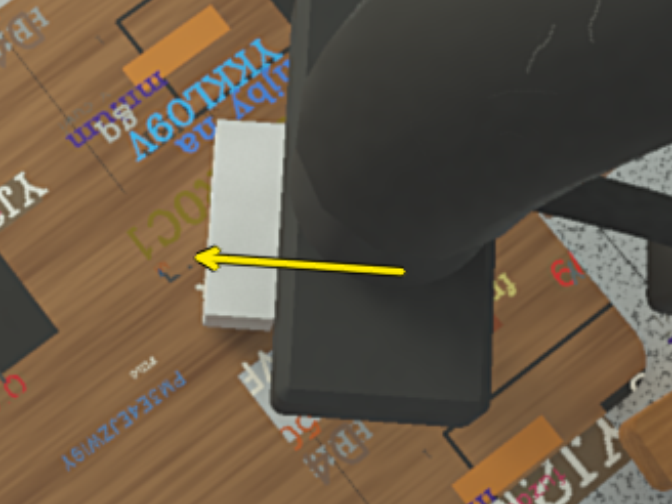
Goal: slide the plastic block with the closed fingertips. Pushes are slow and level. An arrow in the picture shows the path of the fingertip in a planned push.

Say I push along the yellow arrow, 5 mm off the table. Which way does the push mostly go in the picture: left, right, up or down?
left

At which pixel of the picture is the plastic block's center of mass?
[244, 225]

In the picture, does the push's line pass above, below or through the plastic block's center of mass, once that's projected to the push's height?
Below it

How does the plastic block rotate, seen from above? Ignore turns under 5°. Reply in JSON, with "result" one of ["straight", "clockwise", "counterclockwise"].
{"result": "clockwise"}
